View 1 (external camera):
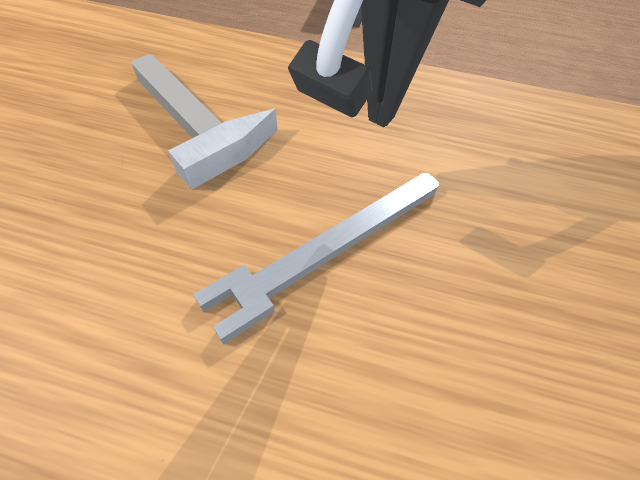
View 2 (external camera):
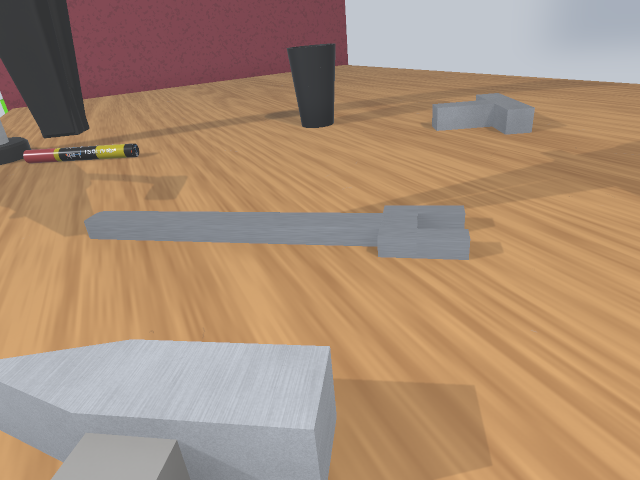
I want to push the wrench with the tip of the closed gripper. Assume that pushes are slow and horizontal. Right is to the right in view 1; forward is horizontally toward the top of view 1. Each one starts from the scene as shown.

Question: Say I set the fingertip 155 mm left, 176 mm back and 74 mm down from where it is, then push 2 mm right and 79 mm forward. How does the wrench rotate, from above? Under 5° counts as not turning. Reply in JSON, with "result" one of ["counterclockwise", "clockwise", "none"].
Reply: {"result": "clockwise"}

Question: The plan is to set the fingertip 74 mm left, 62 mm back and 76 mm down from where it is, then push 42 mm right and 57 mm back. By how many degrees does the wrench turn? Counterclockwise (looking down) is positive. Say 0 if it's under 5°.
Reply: 19

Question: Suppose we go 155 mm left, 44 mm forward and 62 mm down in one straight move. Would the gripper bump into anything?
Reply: Yes.

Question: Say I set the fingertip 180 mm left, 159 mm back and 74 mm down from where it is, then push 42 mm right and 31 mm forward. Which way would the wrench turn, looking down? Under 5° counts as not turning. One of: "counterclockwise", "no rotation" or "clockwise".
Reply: no rotation

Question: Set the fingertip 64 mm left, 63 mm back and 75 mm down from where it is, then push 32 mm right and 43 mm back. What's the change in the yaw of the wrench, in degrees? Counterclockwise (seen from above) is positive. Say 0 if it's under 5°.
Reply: -11
